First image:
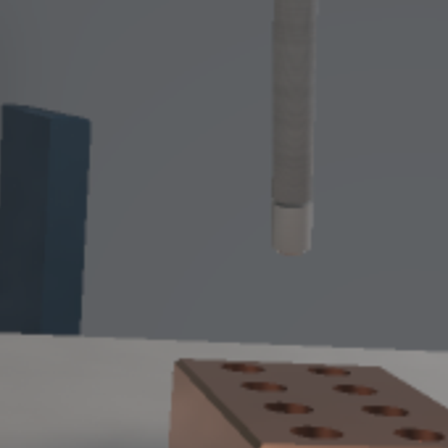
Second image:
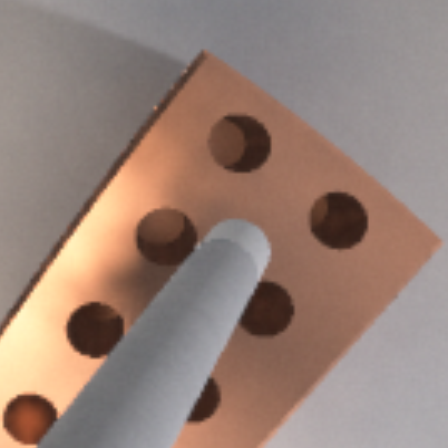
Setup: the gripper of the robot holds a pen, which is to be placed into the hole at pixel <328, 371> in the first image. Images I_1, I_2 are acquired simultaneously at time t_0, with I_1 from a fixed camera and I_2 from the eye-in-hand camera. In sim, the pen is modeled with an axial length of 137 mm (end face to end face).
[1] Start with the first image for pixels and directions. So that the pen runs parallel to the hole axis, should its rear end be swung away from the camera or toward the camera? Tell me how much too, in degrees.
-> Away, 18.9°

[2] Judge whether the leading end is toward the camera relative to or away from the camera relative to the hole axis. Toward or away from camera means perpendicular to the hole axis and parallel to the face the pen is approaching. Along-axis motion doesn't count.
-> Toward
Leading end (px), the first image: (291, 249)
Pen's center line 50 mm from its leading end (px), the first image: (294, 46)
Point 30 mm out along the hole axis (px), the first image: (339, 259)
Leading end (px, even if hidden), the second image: (238, 247)
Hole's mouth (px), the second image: (338, 220)
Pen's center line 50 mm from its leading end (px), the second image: (153, 376)
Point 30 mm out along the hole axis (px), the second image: (384, 241)
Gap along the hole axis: 33.3 mm
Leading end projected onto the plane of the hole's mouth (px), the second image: (215, 225)
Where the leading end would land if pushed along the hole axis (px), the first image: (280, 381)

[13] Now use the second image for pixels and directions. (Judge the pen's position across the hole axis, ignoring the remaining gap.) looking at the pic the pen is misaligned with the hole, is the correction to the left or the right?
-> to the right

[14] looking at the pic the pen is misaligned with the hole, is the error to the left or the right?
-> to the left

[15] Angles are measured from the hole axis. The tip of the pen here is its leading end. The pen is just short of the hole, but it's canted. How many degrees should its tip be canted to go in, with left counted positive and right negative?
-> +16.2°

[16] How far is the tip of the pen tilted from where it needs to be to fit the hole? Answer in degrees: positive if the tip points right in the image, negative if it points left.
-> +16.2°
